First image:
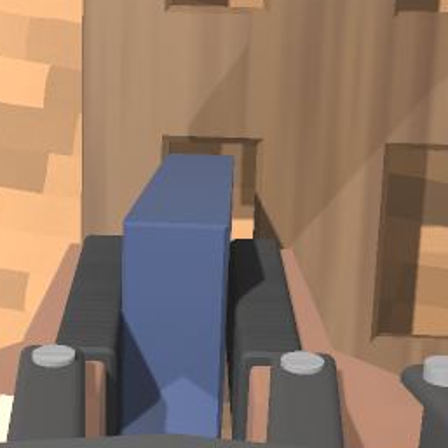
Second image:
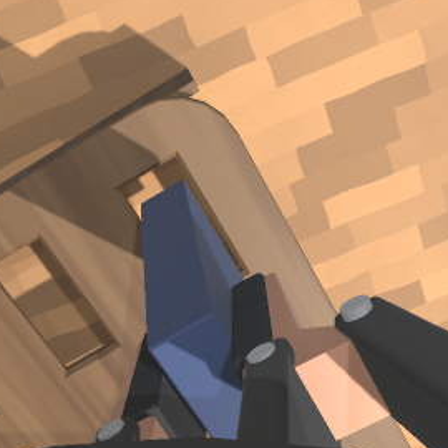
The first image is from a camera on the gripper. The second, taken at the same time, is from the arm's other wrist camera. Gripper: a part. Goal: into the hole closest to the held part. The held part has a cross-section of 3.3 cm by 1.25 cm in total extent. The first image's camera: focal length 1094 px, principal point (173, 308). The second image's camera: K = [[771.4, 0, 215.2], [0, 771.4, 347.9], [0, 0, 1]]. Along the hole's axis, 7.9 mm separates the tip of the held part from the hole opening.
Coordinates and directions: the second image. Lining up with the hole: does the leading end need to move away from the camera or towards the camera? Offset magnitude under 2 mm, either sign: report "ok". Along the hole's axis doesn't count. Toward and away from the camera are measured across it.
ok
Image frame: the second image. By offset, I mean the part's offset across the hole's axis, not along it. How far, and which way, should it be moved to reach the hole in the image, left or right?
2.2 mm left
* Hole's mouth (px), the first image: (209, 239)
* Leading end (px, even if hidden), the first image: (198, 240)
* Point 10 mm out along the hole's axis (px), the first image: (207, 249)
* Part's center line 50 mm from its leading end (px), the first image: (184, 301)
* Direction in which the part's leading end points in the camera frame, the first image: [0.06, -0.24, 0.97]
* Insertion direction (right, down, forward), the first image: [0.06, -0.25, 0.97]
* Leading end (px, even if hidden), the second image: (194, 242)
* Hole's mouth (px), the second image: (183, 233)
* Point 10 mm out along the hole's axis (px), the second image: (186, 245)
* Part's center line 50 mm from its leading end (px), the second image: (212, 327)
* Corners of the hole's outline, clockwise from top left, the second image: (119, 191), (175, 157), (244, 272), (191, 301)
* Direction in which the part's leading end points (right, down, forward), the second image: [-0.10, -0.47, 0.88]
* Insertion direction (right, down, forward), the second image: [-0.10, -0.47, 0.88]
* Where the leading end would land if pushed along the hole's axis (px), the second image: (192, 232)
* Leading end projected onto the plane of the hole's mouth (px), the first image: (200, 233)
